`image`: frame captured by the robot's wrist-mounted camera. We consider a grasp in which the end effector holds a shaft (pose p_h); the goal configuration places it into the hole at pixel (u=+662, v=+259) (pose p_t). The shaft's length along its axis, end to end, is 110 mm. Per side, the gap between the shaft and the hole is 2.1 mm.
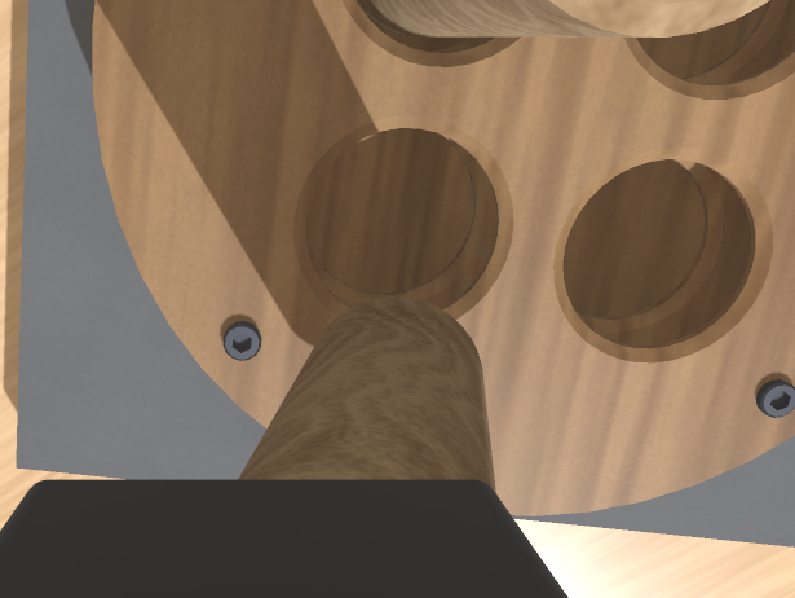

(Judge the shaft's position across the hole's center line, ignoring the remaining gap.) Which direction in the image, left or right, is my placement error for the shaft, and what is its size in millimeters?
Left, 40.6 mm
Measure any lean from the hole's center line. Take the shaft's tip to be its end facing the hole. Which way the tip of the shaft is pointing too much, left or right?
It points too much to the right.
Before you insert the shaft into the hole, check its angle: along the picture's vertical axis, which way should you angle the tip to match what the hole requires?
Up
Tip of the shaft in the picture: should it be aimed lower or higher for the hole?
higher
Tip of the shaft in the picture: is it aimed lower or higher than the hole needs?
lower
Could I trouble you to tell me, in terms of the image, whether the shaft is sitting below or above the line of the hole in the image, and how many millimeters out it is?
Below, 14.4 mm
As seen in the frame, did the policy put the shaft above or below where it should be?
Below
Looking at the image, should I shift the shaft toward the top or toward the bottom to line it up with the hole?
Shift it toward the top of the image.
